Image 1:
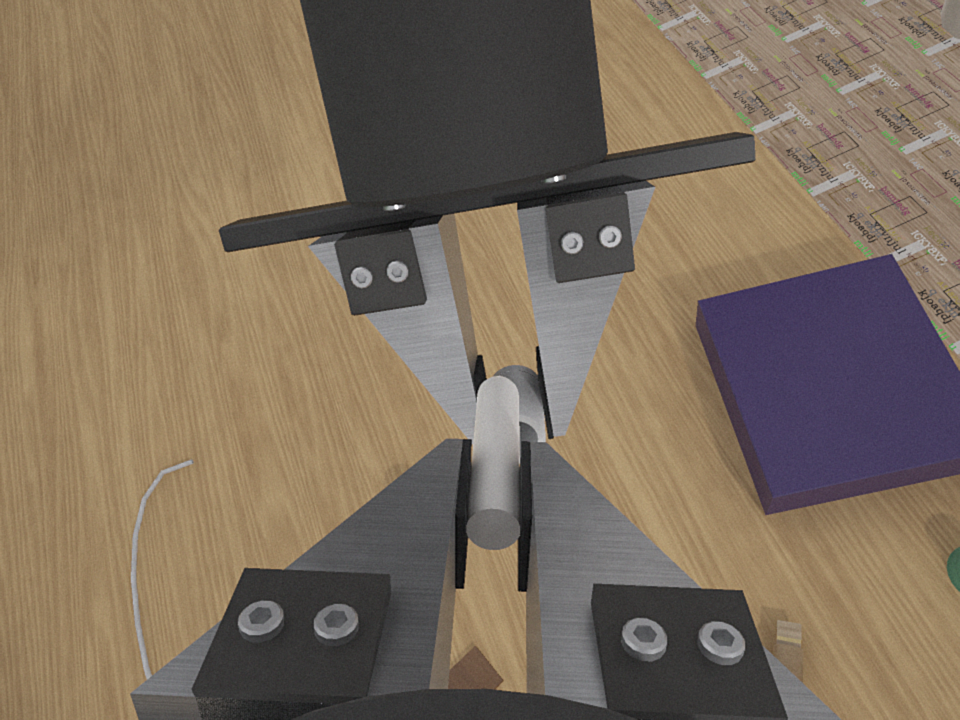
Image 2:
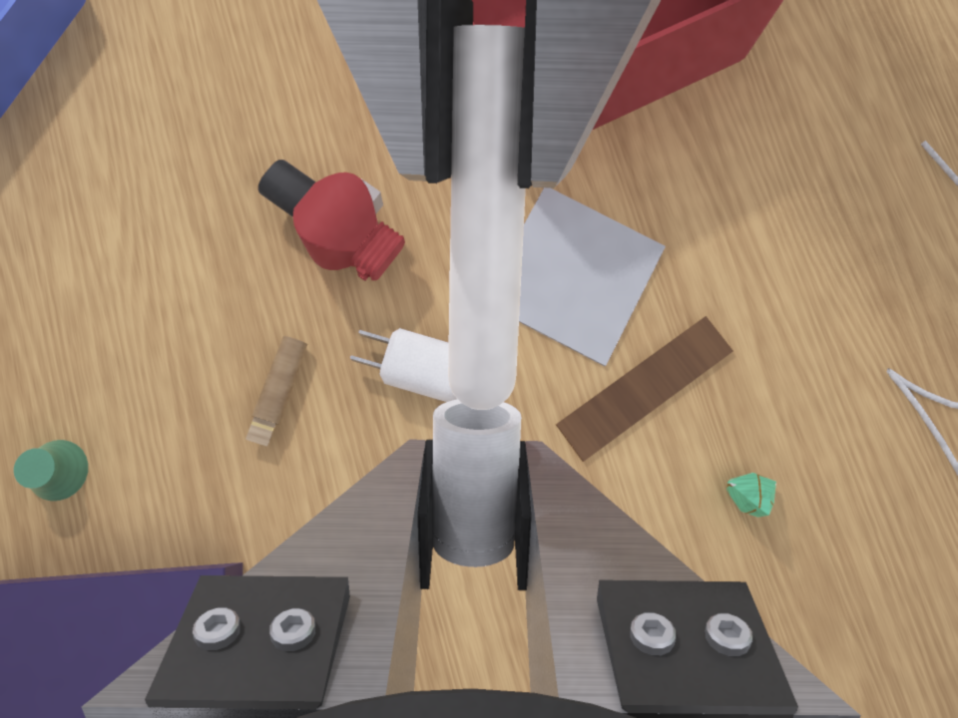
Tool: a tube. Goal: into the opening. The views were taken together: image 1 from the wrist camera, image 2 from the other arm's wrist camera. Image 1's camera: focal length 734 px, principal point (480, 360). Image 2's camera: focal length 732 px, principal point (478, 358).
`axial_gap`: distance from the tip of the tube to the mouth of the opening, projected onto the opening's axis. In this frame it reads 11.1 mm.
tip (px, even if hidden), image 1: (498, 386)
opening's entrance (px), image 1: (515, 439)
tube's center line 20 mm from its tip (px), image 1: (496, 441)
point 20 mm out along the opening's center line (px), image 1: (515, 493)
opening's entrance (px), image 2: (477, 415)
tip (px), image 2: (481, 406)
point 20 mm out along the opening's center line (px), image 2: (481, 294)
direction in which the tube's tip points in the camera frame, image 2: [-0.03, 0.94, 0.34]
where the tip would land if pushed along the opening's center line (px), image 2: (478, 483)
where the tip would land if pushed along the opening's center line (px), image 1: (499, 361)
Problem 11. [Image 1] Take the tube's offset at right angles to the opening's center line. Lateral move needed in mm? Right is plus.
4 mm
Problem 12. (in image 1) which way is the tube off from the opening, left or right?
left
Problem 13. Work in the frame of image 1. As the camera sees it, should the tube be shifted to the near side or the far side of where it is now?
the far side
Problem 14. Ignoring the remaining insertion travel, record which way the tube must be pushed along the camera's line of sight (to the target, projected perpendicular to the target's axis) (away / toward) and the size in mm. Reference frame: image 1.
Away, 21 mm
